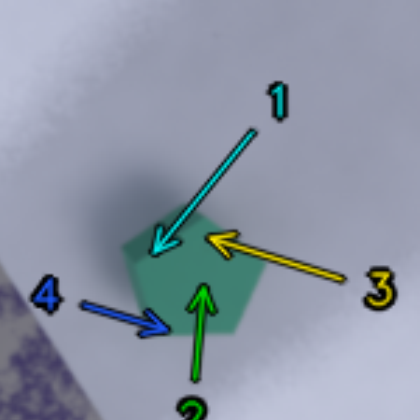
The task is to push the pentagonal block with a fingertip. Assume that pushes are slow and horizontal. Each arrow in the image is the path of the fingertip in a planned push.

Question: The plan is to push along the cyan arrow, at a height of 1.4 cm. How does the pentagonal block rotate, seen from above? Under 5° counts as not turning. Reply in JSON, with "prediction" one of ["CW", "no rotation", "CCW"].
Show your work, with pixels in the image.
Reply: The push goes from [252, 132] to [154, 251].
In the image, it goes mostly down.
The center of mass is at [189, 273].
The push's line passes left of the center of mass.
Pushing down, left of the center of mass, turns it counterclockwise.
Answer: {"prediction": "CCW"}
